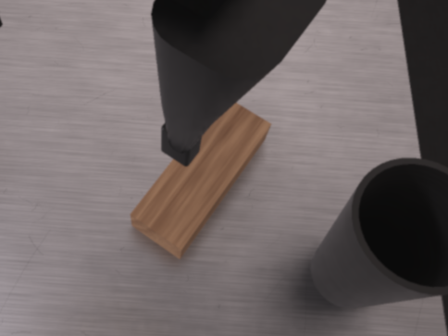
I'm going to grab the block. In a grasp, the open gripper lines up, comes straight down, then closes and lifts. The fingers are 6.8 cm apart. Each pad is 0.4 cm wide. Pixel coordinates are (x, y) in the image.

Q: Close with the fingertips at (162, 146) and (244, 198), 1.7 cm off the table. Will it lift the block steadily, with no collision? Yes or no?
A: Yes
